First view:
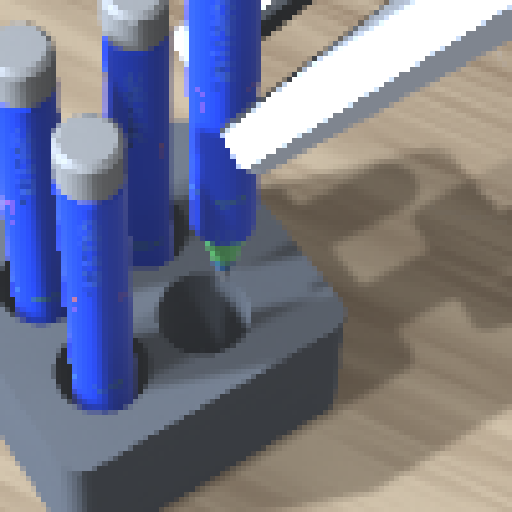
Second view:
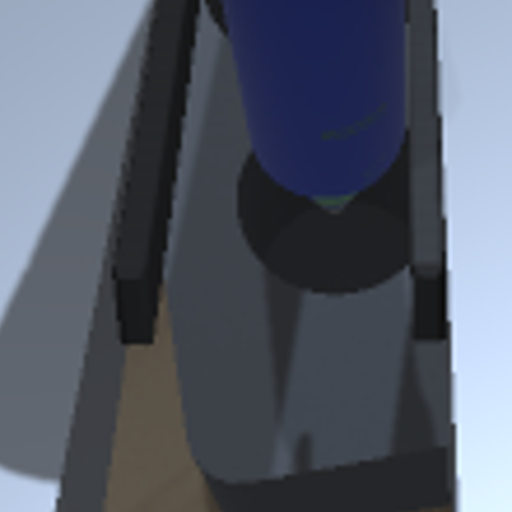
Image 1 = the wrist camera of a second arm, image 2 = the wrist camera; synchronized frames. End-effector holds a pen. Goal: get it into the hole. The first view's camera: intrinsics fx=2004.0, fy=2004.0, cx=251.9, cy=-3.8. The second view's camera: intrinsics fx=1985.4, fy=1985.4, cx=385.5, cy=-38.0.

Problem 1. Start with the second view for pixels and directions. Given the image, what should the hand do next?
Shift the pen 3.6 mm away from the viewer. Then guide it straight in.

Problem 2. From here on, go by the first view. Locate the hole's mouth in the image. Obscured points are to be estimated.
[204, 313]

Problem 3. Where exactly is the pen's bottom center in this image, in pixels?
[224, 277]

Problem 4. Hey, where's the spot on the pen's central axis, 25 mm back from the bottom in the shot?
[224, 191]

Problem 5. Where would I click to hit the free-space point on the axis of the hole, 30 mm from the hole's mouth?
[204, 212]

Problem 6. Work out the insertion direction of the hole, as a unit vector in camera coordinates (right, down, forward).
[-0.02, 0.64, 0.76]

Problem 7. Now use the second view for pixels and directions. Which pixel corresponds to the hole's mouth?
[336, 196]

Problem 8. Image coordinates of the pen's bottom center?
[335, 208]

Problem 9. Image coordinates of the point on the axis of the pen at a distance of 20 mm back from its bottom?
[325, 111]

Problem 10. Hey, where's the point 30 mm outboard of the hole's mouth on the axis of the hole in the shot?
[321, 56]

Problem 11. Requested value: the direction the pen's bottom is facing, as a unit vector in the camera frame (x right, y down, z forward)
[0.01, 0.43, 0.90]

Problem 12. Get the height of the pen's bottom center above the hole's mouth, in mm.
8.6

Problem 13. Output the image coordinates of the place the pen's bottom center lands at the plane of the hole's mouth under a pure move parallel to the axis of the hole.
[338, 241]

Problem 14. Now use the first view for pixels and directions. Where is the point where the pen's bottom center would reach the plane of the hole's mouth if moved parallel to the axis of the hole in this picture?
[223, 305]
